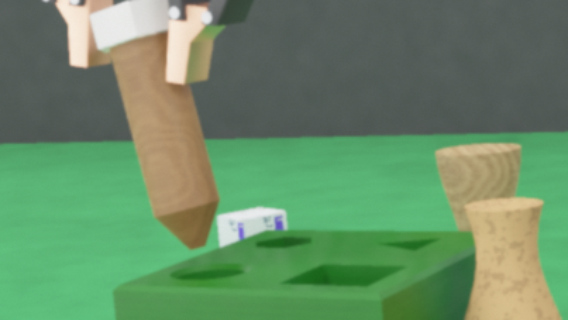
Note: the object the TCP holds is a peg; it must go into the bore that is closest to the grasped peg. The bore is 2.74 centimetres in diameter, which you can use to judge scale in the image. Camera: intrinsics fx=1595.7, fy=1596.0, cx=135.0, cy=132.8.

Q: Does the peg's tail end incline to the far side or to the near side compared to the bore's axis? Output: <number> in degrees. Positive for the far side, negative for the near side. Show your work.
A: If it were straight, the peg would be seen about 80° from end-on
It's seen about 88° from end-on
Its tail end leans 88 - 80 = 8° to the far side, so its lower end points to the near side
So: 8
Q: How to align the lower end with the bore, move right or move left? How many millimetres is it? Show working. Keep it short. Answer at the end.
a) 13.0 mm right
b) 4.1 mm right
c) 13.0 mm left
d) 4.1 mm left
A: Lower end at (197, 248), bore at (210, 271)
Gap along the axis ≈ 6.4 mm
Pushed straight in, it lands at (199, 264)
Its miss has a component of 10.5 px left
Scale that way ≈ 2.57 px/mm
Offset = 10.5 / 2.57 = 4.1 mm
So: b
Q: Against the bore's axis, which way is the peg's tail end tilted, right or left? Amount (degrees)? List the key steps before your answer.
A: Lower end at (197, 248)
50 mm back along its center line: (165, 125)
If it were straight, that would be at (185, 122)
The difference has a component of 21.3 px left
At about 2.54 px/mm, that's 21.3 / 2.54 = 8.4 mm
Its tail end leans asin(8.4 / 50) = 10° that way, so its lower end points right
So: Left, 10 deg
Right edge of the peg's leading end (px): (205, 246)
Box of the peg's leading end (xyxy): [190, 246, 205, 250]
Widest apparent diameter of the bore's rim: 71 px
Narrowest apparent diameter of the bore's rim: 13 px
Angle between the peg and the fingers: 22 deg
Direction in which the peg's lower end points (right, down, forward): [0.26, 0.97, -0.04]
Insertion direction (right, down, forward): [0.10, 0.99, 0.10]
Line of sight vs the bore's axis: 79 deg
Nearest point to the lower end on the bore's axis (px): (208, 255)
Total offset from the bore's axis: 18.5 mm
